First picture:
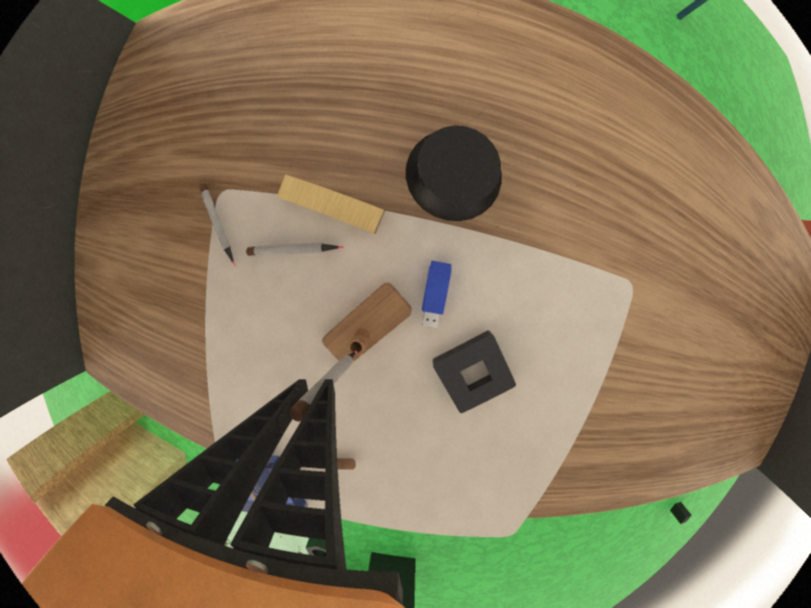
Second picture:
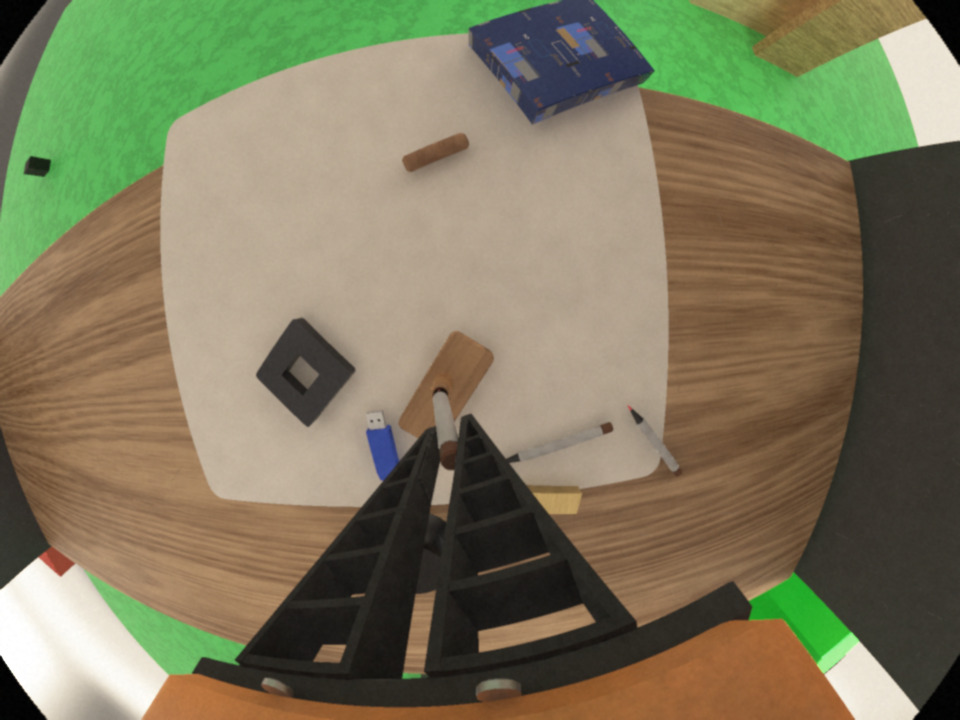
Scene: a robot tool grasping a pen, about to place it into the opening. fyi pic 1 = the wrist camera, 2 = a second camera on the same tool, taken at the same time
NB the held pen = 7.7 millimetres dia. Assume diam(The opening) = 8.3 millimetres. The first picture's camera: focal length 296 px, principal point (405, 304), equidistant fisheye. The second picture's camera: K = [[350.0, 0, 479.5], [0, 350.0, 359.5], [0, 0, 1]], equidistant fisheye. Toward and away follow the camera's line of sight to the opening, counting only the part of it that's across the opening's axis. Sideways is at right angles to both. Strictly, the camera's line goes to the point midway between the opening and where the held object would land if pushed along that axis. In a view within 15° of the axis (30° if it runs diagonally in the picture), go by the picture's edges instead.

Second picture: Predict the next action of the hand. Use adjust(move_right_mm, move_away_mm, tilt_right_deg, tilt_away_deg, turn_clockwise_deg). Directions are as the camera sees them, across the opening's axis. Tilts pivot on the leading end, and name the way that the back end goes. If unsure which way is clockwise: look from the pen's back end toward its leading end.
adjust(1.7, 2.4, -7, 3, 0)
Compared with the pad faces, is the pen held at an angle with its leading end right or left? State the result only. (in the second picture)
left
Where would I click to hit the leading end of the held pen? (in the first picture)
(356, 351)
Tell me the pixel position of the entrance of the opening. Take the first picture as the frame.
(355, 347)
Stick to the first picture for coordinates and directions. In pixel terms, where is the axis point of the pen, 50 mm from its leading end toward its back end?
(327, 381)
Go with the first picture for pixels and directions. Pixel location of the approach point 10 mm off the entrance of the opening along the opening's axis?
(352, 352)
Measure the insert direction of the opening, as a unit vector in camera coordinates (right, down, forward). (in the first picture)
[0.04, -0.21, 0.98]
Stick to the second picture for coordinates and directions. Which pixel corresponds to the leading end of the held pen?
(438, 390)
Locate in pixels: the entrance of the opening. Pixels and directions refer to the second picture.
(440, 394)
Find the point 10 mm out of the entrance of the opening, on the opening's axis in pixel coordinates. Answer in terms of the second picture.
(439, 400)
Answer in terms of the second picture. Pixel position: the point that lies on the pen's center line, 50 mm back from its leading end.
(444, 420)
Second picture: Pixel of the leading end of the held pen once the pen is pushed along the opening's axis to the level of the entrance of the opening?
(438, 390)
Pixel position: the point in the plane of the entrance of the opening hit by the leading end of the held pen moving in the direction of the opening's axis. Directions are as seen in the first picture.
(356, 351)
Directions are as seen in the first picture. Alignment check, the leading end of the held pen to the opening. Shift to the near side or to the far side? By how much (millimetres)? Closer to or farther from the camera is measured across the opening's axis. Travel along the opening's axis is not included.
near side, 2.5 mm
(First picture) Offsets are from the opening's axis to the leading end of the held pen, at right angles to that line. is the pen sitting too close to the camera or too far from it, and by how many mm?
too far from the camera, 2.5 mm
